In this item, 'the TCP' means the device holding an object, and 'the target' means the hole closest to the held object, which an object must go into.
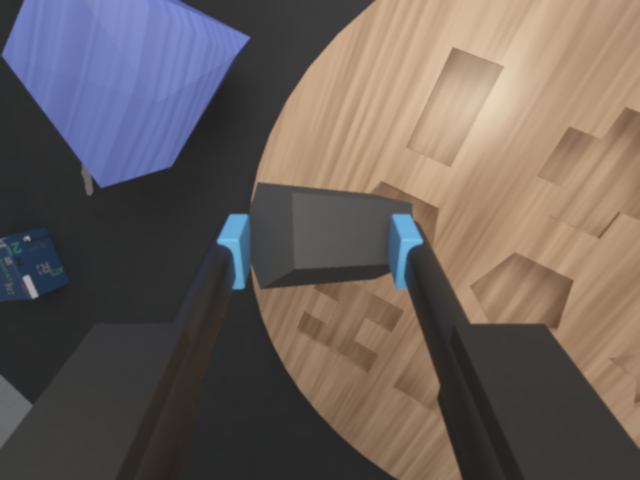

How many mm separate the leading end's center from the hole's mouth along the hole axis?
10.0 mm
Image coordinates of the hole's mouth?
[390, 231]
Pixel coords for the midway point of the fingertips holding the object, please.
[319, 237]
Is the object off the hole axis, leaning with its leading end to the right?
Yes
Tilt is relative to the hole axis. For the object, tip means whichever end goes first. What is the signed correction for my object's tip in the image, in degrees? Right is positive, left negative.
-32°
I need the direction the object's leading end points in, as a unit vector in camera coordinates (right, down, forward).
[0.80, 0.00, 0.60]
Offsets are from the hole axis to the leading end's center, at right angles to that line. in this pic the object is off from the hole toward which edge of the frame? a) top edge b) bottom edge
a
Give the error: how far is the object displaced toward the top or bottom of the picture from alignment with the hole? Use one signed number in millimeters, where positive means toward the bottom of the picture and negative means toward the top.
-1.4 mm
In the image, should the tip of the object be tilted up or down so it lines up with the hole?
up
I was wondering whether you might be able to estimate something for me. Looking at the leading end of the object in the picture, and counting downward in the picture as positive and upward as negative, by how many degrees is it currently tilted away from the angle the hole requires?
+12°
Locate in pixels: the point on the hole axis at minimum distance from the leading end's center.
[385, 238]
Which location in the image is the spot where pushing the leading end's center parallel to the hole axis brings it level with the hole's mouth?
[389, 228]
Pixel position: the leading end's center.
[383, 235]
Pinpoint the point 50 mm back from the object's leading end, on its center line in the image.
[276, 234]
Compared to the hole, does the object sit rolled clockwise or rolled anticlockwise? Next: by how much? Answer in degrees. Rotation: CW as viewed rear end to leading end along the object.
Anticlockwise, 19°
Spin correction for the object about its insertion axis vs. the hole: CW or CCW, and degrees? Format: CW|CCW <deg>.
CW 19
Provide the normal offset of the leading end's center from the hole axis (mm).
1.7 mm
